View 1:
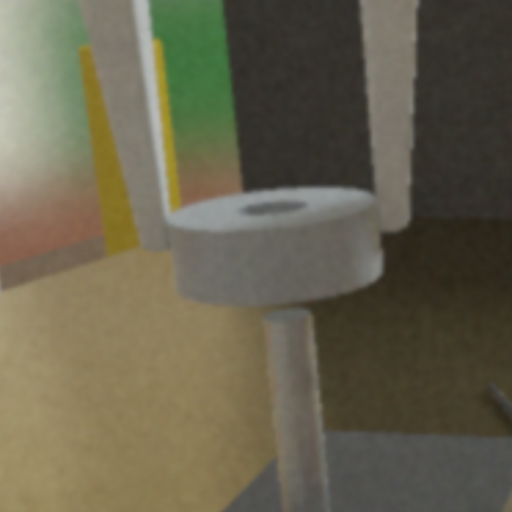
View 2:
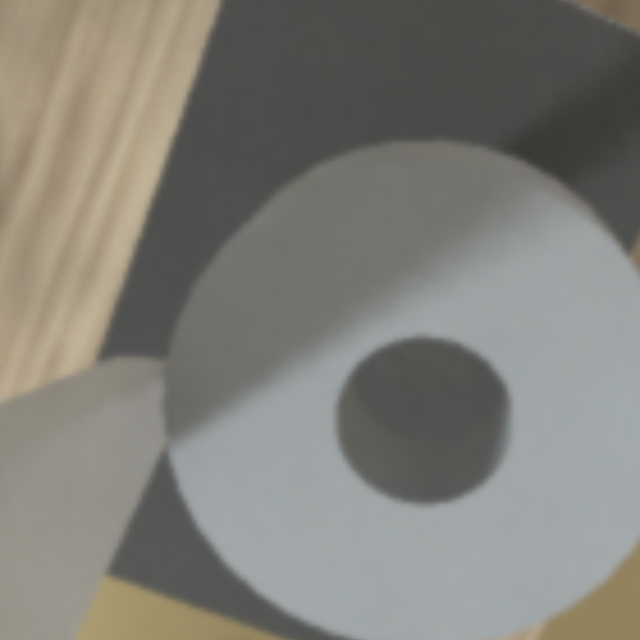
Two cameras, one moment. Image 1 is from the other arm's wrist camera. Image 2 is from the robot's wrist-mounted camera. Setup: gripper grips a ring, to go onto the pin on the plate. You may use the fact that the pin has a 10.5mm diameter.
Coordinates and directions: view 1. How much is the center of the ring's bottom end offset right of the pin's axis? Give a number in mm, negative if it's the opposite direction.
-1.1
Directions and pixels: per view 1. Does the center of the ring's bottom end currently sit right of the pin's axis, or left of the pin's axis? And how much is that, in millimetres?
1.1 mm left
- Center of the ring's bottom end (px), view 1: [278, 279]
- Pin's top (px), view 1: [287, 315]
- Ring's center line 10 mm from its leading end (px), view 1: [274, 233]
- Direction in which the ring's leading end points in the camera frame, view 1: [0.09, 0.95, 0.31]
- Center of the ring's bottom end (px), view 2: [428, 369]
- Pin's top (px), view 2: [420, 346]
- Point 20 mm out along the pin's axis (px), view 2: [414, 409]
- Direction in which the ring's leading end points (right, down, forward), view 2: [-0.04, -0.33, 0.94]
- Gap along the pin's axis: 8.0 mm
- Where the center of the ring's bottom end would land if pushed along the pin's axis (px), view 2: [430, 346]
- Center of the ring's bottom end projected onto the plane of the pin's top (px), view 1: [282, 315]
